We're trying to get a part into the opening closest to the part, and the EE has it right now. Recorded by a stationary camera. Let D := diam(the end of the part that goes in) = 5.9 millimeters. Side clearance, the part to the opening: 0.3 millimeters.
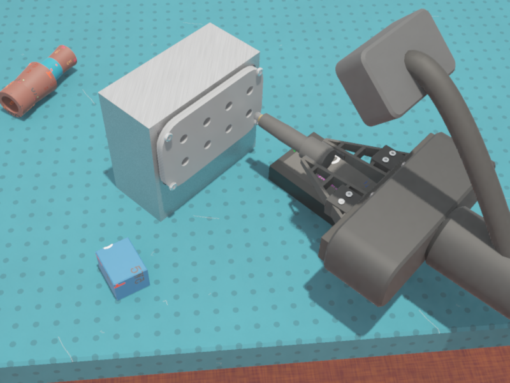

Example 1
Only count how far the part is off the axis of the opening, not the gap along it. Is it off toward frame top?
Yes

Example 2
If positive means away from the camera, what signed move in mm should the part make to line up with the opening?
+4 mm

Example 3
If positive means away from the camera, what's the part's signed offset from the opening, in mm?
-4 mm
